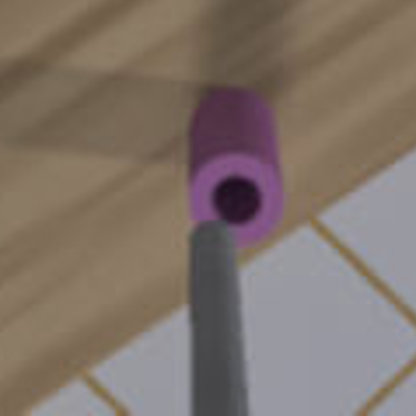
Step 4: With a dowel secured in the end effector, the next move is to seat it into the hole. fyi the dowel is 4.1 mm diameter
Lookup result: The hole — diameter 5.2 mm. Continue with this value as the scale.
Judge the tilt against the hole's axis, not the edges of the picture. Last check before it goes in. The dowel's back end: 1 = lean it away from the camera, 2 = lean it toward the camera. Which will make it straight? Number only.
1

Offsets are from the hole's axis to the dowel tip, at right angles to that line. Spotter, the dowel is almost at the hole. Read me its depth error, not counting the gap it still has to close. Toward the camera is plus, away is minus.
+6.5 mm

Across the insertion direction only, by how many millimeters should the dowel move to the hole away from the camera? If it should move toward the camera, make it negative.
+6.5 mm

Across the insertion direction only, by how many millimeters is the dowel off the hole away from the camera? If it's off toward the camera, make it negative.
-6.5 mm

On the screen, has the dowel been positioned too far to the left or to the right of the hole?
It has been positioned too far to the left.

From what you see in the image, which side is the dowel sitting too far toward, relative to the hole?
The left
